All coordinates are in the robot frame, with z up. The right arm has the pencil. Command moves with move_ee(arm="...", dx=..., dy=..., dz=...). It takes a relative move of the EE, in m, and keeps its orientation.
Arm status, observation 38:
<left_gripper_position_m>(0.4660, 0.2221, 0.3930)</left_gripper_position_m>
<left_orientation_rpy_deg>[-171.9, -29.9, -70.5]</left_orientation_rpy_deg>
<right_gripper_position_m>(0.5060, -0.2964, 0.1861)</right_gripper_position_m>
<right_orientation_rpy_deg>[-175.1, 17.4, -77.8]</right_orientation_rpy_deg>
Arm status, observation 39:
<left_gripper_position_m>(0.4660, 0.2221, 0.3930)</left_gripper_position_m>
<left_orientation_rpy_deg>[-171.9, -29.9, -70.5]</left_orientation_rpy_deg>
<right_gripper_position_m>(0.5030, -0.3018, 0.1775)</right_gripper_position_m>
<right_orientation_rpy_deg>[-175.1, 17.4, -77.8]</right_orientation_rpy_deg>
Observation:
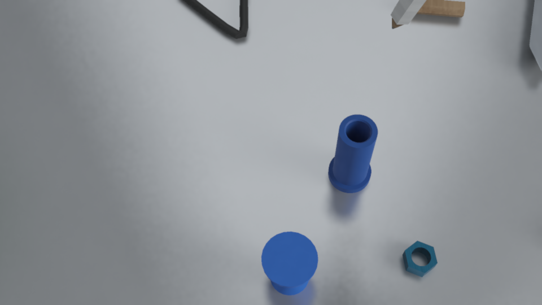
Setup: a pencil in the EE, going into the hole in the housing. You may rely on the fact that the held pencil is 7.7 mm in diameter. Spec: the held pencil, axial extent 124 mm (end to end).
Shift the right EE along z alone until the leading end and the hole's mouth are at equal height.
move_ee(arm="right", dx=0.0000, dy=0.0000, dz=-0.0520)
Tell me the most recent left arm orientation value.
[-171.9, -29.9, -70.5]
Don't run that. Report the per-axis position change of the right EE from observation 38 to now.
(-0.0030, -0.0054, -0.0086)
